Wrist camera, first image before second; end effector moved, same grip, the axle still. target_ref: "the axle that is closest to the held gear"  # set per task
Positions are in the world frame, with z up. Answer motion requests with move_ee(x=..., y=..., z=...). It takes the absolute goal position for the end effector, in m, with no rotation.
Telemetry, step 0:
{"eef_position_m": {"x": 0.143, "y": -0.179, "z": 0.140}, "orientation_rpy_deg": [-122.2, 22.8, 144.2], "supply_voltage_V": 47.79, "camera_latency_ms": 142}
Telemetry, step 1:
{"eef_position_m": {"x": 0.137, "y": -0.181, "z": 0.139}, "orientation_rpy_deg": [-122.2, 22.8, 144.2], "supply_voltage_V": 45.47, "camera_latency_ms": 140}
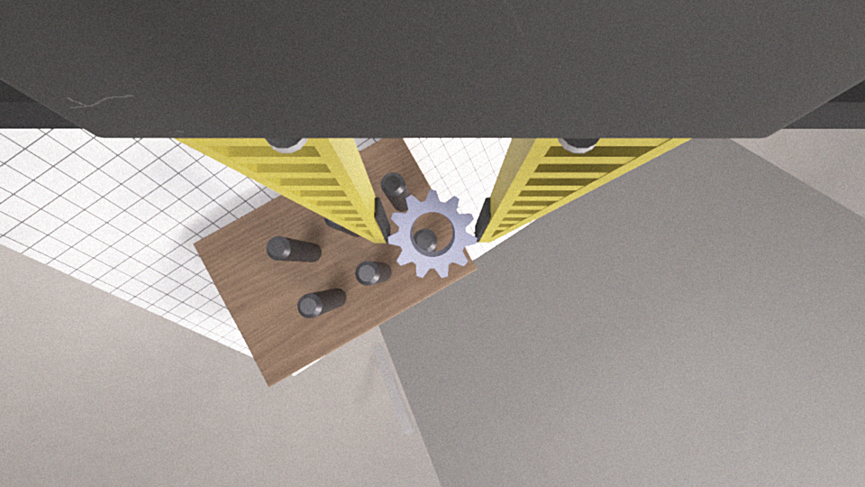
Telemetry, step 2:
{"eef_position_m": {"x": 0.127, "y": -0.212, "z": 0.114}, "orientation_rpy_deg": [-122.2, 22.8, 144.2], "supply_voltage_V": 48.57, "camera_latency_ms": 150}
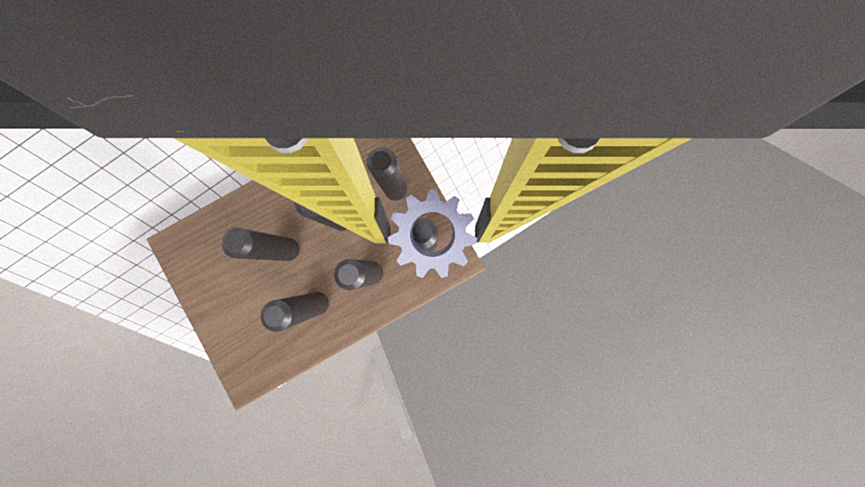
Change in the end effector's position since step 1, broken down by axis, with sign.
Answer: {"x": -0.010, "y": -0.031, "z": -0.025}
